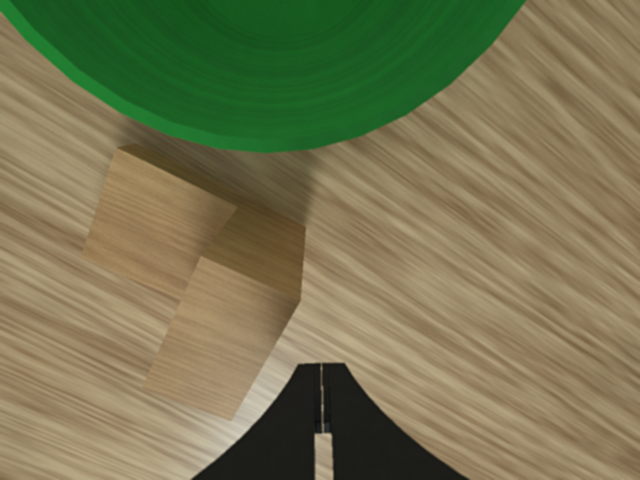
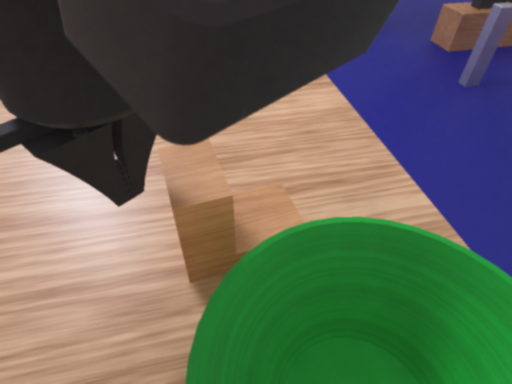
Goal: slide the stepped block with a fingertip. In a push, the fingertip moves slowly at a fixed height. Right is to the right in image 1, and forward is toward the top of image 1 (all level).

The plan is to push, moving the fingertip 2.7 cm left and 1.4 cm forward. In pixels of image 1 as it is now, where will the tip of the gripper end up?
(241, 333)

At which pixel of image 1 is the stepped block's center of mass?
(216, 271)

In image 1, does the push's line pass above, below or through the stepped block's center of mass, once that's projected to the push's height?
Through it

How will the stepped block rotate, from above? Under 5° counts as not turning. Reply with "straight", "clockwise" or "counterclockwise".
straight

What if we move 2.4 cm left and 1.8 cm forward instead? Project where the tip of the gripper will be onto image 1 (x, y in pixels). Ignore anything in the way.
(249, 323)
